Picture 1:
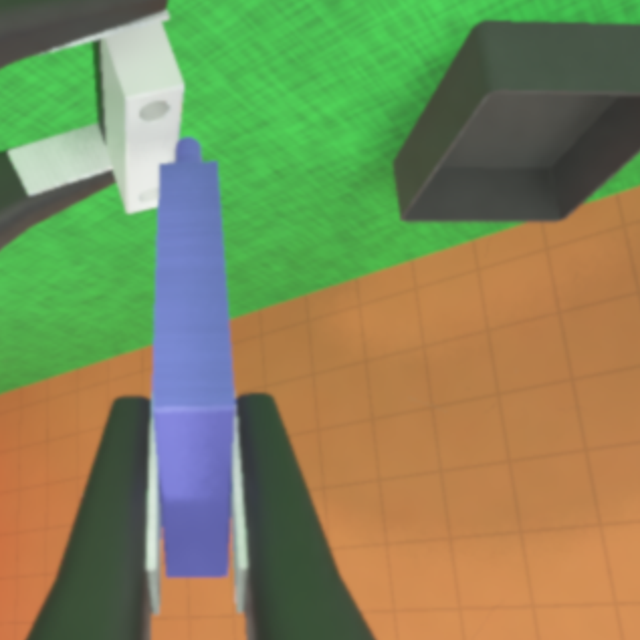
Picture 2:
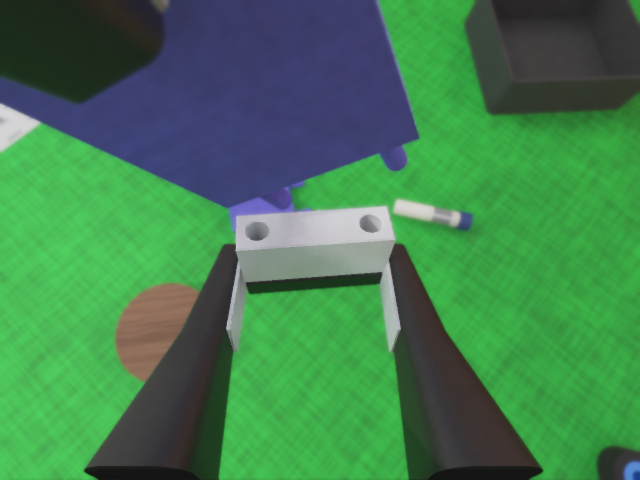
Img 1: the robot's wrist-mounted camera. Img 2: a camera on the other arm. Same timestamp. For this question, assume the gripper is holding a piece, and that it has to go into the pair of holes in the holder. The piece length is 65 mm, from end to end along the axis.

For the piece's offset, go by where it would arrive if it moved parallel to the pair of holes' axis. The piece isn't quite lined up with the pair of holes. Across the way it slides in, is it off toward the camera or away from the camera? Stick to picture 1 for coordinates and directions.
away
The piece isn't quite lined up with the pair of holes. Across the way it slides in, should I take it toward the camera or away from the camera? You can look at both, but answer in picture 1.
toward
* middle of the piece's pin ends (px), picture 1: (189, 211)
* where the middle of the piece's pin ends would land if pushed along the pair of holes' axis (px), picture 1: (174, 168)
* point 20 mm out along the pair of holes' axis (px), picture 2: (316, 162)
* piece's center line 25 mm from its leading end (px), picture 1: (191, 298)
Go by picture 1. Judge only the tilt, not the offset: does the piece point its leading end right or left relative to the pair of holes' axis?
right
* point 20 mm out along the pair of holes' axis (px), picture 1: (185, 254)
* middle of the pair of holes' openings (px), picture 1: (152, 158)
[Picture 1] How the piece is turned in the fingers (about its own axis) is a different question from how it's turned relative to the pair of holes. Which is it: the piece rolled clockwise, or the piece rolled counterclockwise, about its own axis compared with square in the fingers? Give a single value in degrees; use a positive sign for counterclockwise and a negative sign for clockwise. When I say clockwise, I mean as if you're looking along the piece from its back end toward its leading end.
0
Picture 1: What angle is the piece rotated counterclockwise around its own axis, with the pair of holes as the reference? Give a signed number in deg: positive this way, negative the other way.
1
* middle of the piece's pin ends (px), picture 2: (337, 182)
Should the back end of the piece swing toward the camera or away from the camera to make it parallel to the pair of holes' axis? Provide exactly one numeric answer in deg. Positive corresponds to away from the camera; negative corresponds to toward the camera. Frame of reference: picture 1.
30
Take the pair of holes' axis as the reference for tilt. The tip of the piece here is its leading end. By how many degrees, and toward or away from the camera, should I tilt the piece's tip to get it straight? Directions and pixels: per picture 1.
30 degrees, toward the camera.
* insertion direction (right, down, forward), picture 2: [-0.01, 0.54, 0.84]
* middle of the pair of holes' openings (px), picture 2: (314, 226)
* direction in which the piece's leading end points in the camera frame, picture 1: [-0.01, -0.73, 0.68]
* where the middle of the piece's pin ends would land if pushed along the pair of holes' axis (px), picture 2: (334, 209)
